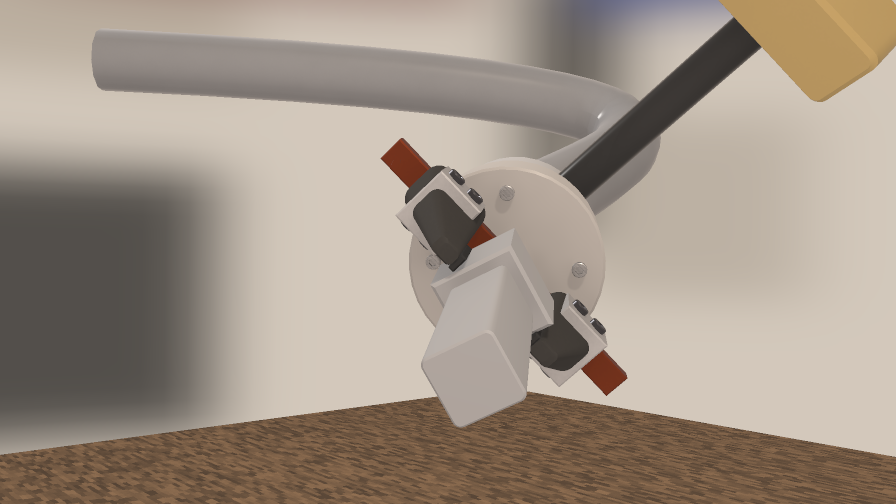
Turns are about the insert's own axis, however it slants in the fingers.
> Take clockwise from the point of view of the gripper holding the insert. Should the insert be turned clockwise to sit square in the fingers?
yes
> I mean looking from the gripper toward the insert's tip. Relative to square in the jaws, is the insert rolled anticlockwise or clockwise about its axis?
anticlockwise
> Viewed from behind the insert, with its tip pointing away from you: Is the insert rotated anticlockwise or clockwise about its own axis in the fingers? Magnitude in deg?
anticlockwise, 16°
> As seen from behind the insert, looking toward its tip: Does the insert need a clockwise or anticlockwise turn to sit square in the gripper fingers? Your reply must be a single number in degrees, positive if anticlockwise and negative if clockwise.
-16
